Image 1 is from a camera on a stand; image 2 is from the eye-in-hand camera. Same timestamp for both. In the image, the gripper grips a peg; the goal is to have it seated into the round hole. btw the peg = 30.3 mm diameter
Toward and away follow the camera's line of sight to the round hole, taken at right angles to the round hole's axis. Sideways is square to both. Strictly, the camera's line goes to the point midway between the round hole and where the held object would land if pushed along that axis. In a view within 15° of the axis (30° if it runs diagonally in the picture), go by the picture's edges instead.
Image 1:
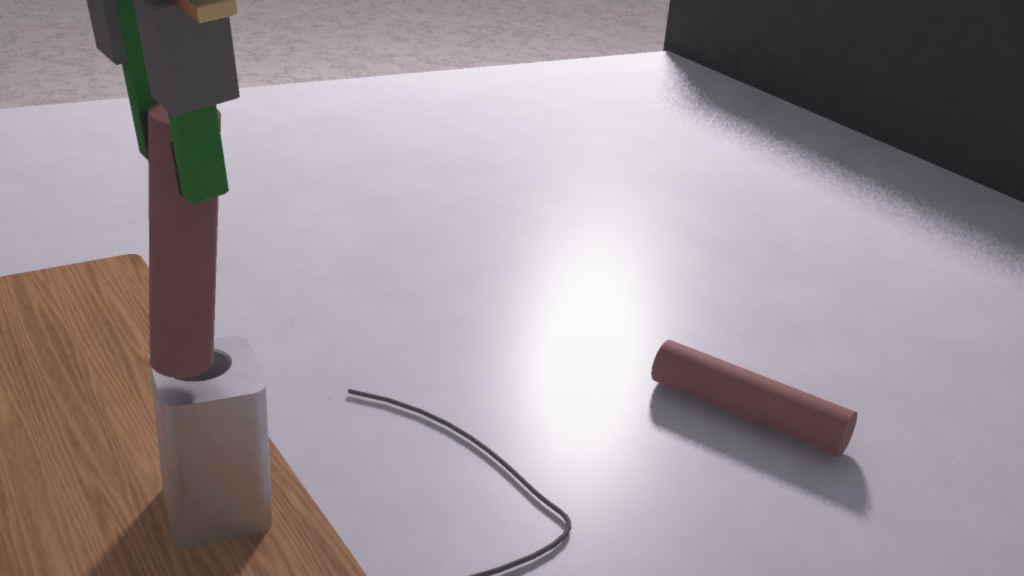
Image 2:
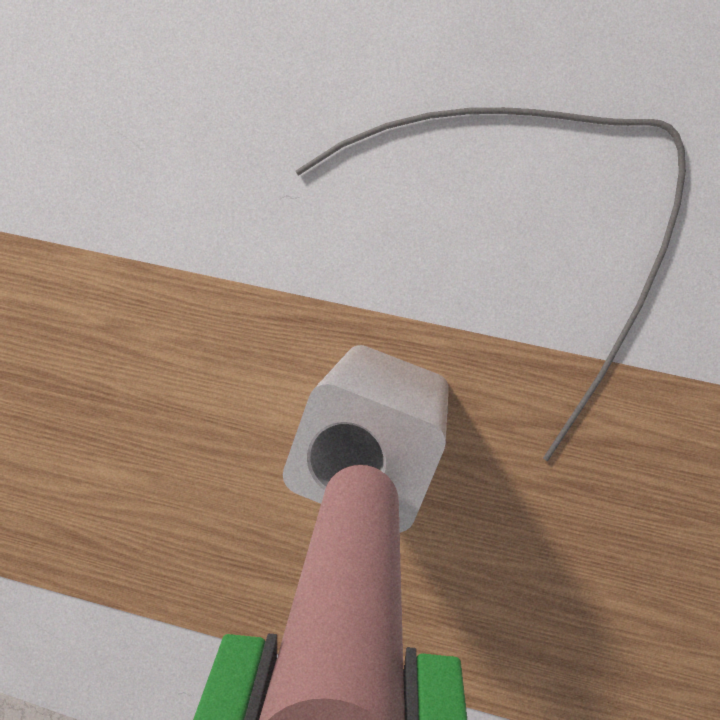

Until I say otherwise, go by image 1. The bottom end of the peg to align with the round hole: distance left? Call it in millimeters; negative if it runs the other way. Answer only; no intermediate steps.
-7.8
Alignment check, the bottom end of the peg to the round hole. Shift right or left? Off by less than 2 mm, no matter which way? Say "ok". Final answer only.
right
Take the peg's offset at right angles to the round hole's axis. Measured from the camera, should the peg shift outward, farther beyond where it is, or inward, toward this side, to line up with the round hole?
Outward
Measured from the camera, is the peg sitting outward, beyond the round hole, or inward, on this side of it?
Inward
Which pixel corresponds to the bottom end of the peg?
(181, 360)
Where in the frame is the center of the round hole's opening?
(198, 363)
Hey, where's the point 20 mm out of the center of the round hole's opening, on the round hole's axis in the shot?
(195, 330)
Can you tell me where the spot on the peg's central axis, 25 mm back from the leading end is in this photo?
(182, 317)
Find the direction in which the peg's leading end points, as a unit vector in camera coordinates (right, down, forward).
[-0.17, 0.85, 0.50]
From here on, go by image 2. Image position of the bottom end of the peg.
(361, 501)
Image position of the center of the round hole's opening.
(346, 460)
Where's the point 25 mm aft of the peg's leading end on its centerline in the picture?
(357, 528)
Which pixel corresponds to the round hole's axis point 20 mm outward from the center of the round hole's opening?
(337, 479)
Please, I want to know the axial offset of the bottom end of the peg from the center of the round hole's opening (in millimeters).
10.8
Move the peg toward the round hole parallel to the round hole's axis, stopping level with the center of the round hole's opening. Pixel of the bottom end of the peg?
(365, 490)
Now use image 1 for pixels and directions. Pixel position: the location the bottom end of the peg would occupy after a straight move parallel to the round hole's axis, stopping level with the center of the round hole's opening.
(183, 378)
